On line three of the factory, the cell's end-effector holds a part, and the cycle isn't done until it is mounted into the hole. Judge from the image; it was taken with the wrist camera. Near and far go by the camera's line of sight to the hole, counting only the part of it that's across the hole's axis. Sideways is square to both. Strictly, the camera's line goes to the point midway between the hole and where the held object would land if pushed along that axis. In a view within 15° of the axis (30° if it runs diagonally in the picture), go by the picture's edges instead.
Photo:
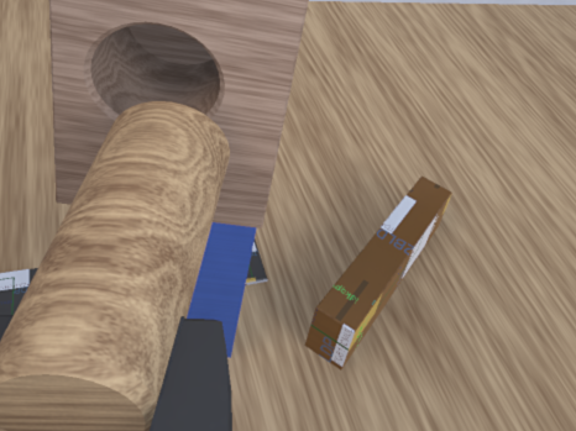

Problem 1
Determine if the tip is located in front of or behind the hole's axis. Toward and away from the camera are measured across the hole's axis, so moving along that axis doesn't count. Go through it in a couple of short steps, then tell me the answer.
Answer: Tip at (172, 142), hole at (155, 82)
Gap along the axis ≈ 2.8 mm
Pushed straight in, it lands at (174, 135)
Its miss has a component of 44.7 px away from the viewer
Scale that way ≈ 3.17 px/mm
Offset = 44.7 / 3.17 = 14.1 mm
=> Behind
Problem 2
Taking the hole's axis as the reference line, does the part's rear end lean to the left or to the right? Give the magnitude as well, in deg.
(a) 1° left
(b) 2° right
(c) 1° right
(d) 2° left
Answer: d
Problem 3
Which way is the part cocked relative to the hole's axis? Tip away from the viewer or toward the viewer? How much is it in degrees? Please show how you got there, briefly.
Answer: If it were straight, the part would be seen about 41° from end-on
It's seen about 45° from end-on
Its rear end leans 45 - 41 = 4° away from the viewer, so its tip points toward the viewer
=> Toward, 4°
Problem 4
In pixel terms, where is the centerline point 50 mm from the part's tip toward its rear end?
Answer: (103, 321)
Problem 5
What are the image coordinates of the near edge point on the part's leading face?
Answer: (186, 106)
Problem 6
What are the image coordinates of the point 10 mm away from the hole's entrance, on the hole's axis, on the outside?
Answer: (144, 106)
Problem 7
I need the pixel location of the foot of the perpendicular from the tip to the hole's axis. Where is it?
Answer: (152, 88)
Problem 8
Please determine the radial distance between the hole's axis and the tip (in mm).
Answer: 16.6 mm
